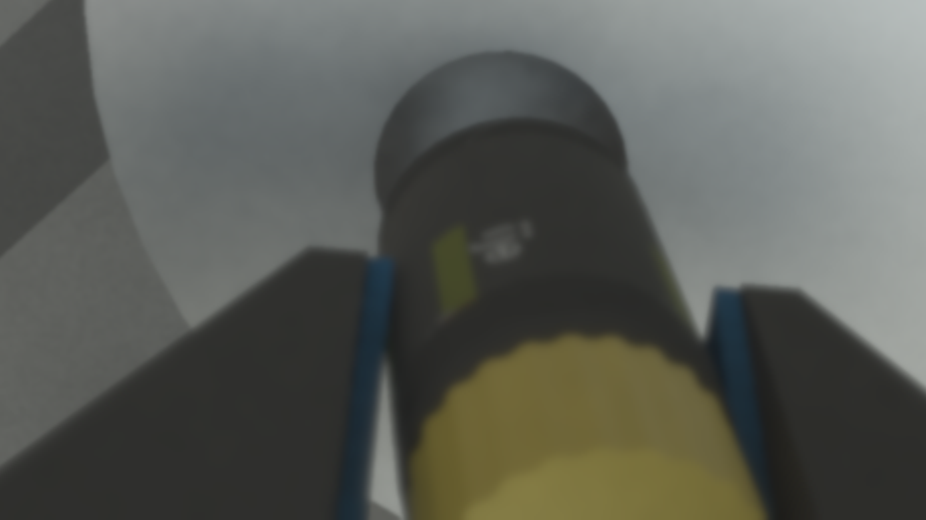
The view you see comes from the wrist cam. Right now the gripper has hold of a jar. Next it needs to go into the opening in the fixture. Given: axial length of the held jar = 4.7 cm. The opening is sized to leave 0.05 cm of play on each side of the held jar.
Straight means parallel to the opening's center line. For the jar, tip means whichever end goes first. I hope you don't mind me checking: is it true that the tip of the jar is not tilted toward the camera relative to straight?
No
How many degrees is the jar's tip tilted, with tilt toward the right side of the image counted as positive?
-4°
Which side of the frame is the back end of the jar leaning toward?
Right
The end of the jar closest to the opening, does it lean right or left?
It leans left.
